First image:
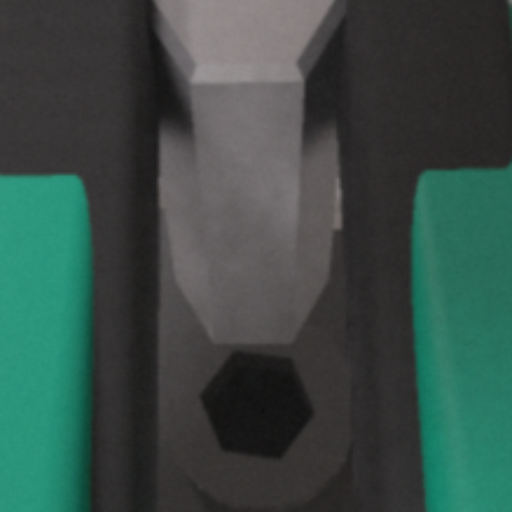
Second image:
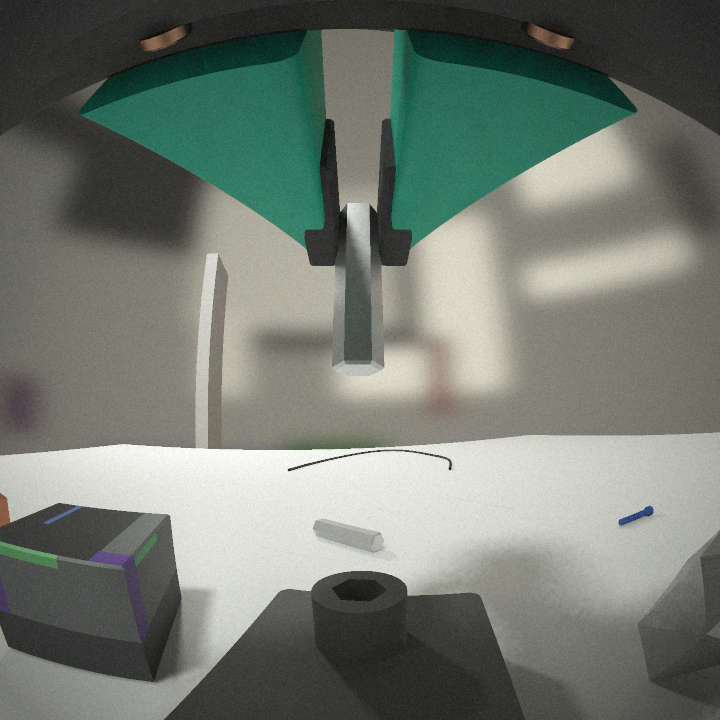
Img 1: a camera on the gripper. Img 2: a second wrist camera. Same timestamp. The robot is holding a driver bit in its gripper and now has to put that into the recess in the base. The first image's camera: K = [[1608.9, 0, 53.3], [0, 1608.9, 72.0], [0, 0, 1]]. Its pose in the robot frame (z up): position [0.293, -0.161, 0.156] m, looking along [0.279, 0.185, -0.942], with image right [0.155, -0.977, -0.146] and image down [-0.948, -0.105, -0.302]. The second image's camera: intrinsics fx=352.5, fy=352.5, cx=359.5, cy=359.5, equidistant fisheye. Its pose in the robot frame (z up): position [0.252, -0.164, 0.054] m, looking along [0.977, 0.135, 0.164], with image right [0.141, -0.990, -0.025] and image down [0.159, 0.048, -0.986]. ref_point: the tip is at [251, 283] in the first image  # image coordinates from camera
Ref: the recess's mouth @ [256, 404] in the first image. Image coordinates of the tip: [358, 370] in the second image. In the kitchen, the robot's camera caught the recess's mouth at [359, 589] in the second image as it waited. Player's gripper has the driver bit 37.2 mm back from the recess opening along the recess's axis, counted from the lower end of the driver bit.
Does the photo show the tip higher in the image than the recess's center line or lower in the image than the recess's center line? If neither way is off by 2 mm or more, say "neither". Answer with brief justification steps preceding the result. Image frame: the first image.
Tip at [251, 283], recess at [256, 404]
Gap along the axis ≈ 37.2 mm
Pushed straight in, it lands at [265, 365]
Its miss has a component of 38.9 px toward the top of the picture
Scale that way ≈ 12.63 px/mm
Offset = 38.9 / 12.63 = 3.1 mm
Answer: Higher
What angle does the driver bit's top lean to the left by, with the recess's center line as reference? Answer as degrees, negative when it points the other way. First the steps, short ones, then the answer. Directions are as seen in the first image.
Tip at [251, 283]
30 mm back along its center line: [245, 43]
If it were straight, that would be at [229, 152]
The difference has a component of 19.7 px to the right
At about 24.15 px/mm, that's 19.7 / 24.15 = 0.8 mm
Its top leans asin(0.8 / 30) = 2° that way, so its tip points to the left
Answer: -2
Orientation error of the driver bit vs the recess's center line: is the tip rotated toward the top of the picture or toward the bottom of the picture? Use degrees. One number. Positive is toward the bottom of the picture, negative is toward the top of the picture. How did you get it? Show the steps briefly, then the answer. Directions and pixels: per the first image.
Tip at [251, 283]
30 mm back along its center line: [245, 43]
If it were straight, that would be at [229, 152]
The difference has a component of 111.8 px toward the top of the picture
At about 22.99 px/mm, that's 111.8 / 22.99 = 4.9 mm
Its top leans asin(4.9 / 30) = 9° that way, so its tip points toward the bottom of the picture
Answer: 9
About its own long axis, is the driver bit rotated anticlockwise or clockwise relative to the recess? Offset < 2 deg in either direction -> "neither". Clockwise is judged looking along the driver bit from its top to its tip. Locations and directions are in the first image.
Anticlockwise
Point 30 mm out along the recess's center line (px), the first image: [244, 352]
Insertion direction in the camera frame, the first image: [0.15, 0.30, 0.94]
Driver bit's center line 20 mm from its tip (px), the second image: [358, 269]
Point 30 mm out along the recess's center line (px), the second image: [354, 413]
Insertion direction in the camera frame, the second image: [0.03, 0.99, -0.16]
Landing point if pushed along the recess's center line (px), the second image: [363, 581]
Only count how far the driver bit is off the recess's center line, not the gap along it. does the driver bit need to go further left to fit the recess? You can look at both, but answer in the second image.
yes
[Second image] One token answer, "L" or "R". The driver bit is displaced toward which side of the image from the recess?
R
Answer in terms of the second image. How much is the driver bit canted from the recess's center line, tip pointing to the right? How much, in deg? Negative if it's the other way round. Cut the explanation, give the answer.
-1
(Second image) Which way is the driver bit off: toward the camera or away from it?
Away from the camera, 3.1 mm.
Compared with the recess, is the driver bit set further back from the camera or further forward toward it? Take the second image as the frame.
Further back
